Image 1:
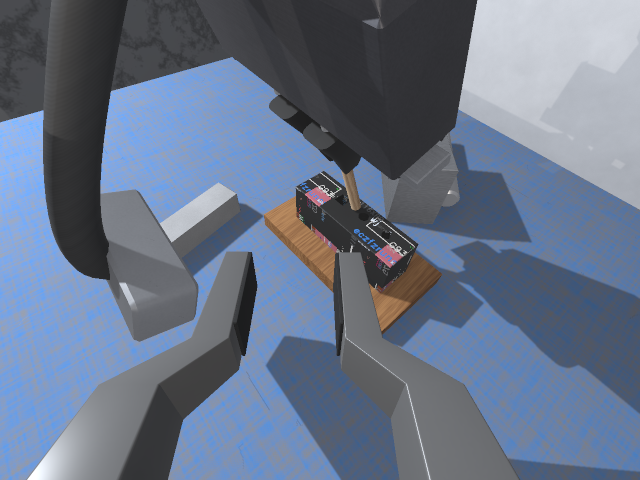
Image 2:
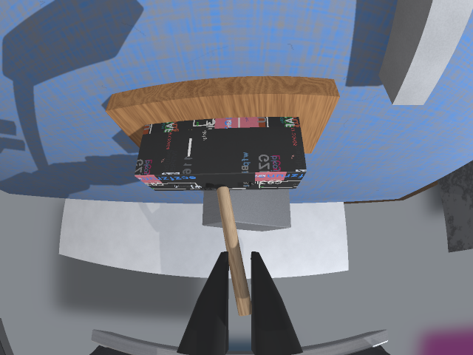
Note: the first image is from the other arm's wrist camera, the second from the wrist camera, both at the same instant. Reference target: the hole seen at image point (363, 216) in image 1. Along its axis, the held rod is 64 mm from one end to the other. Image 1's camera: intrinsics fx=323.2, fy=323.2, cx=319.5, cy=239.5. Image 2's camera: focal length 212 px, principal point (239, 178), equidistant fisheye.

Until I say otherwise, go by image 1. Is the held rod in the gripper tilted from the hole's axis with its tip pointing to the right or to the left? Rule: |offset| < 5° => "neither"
Right

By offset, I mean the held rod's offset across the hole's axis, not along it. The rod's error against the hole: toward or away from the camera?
Away

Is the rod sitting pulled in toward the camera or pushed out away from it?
Pushed out away from the camera, 5.2 mm.
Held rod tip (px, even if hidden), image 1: (356, 207)
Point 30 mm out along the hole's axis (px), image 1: (371, 181)
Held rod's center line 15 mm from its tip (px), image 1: (352, 190)
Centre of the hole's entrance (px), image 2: (208, 185)
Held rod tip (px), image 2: (222, 189)
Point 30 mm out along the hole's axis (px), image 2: (206, 241)
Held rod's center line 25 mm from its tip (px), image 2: (230, 233)
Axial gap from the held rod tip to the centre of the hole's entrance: 2.1 mm
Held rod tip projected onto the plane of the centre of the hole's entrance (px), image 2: (222, 185)
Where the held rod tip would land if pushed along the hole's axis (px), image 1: (355, 209)
